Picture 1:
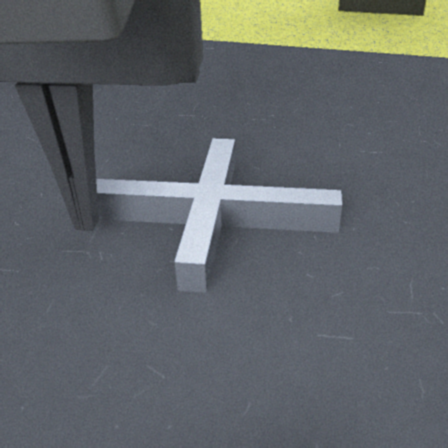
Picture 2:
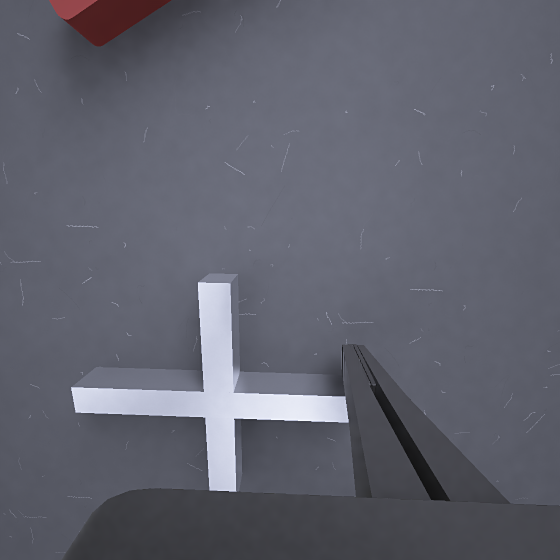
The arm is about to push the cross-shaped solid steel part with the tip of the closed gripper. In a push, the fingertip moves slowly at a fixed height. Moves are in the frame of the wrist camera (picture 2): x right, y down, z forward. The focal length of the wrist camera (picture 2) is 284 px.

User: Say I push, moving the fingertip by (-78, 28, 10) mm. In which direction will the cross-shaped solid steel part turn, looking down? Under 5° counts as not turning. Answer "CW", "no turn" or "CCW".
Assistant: no turn
